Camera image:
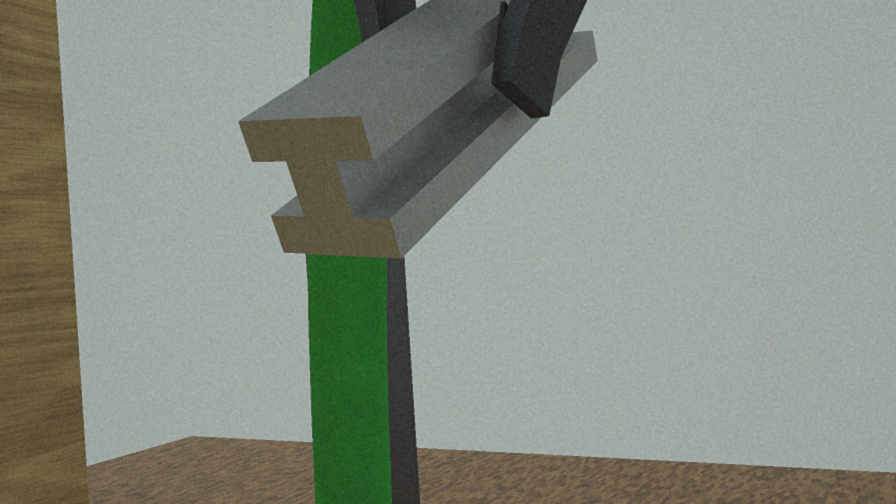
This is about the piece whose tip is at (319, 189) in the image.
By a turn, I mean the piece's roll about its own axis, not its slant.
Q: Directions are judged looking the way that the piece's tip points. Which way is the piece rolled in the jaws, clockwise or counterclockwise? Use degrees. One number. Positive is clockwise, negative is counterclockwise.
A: -5.8

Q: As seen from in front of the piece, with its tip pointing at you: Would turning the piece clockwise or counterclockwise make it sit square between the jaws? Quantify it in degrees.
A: 5.8 deg counterclockwise

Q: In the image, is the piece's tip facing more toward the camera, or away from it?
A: toward

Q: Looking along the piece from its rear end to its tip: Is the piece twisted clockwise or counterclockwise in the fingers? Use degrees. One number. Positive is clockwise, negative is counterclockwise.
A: -5.8

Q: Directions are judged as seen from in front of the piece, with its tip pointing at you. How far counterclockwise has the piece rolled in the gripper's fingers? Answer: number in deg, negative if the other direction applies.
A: -5.8
